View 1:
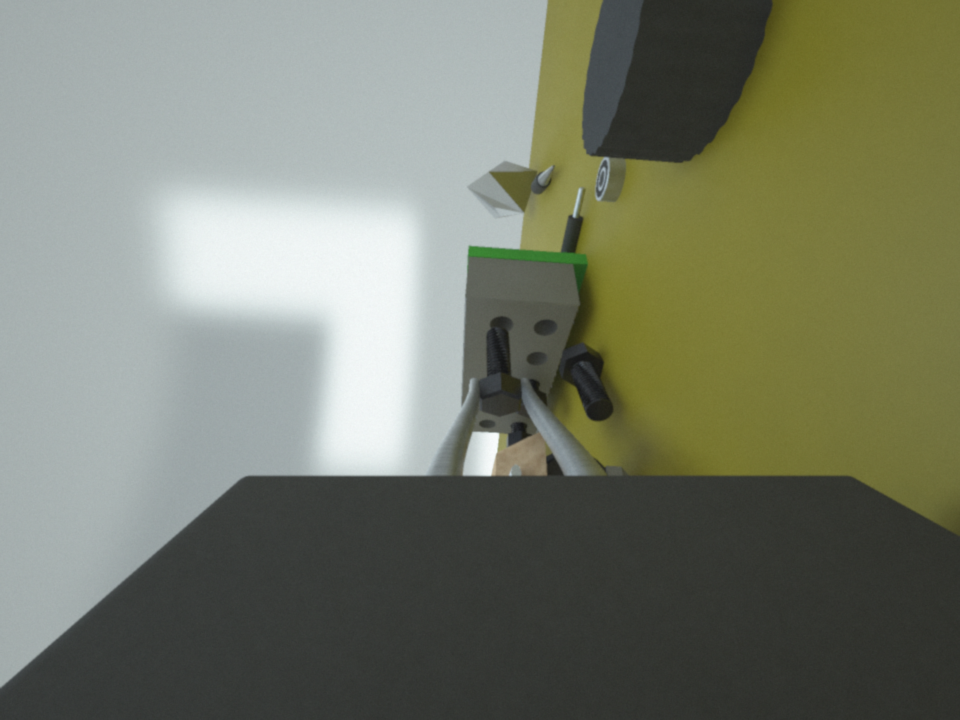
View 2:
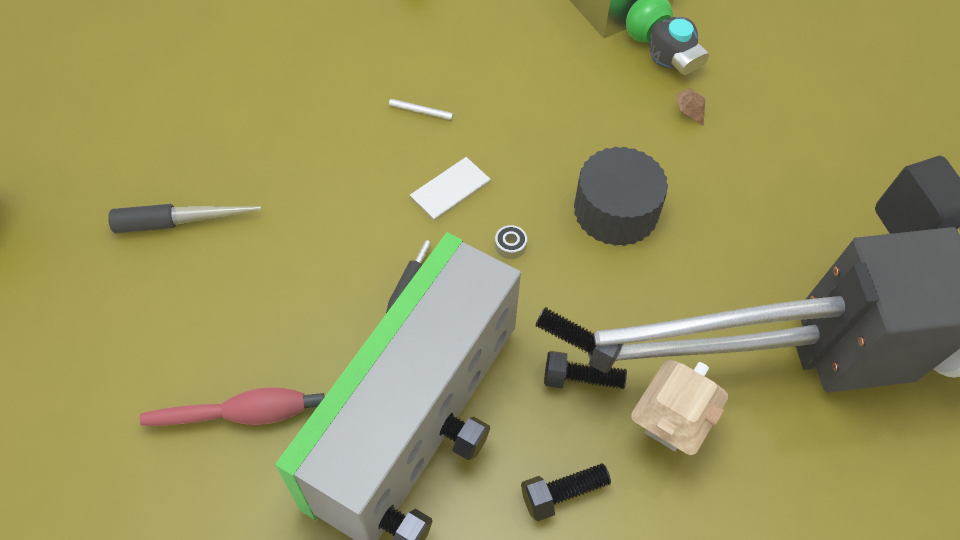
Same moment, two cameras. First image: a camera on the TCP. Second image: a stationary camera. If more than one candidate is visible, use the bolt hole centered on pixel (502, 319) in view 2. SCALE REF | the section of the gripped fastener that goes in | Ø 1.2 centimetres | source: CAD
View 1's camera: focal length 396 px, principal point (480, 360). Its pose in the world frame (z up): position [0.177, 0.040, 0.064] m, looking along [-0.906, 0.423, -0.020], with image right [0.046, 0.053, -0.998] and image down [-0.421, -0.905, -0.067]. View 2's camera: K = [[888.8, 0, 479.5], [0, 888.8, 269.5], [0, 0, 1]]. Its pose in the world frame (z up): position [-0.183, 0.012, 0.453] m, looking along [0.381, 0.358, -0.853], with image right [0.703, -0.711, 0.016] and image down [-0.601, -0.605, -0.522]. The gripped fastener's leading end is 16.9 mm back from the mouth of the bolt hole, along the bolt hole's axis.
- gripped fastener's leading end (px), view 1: (497, 334)
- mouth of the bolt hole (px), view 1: (501, 324)
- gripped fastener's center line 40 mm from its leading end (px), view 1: (500, 399)
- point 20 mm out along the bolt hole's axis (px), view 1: (501, 351)
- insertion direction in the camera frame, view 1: [0.04, -0.78, 0.63]
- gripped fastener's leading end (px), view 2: (540, 316)
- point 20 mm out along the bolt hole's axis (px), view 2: (536, 337)
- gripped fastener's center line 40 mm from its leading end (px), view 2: (610, 353)
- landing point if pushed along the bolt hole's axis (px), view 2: (511, 301)
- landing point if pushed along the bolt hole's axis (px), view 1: (497, 311)
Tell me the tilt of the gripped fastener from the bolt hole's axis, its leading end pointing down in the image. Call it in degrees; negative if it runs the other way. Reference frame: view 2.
-1
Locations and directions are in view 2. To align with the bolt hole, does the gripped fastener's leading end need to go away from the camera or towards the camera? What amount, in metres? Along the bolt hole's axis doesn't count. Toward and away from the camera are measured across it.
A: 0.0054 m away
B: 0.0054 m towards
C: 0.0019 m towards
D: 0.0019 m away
C
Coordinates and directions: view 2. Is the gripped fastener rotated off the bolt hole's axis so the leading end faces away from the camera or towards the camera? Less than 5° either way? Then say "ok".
ok
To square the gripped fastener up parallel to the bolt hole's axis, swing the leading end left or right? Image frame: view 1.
right
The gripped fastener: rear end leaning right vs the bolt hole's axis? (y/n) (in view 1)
yes
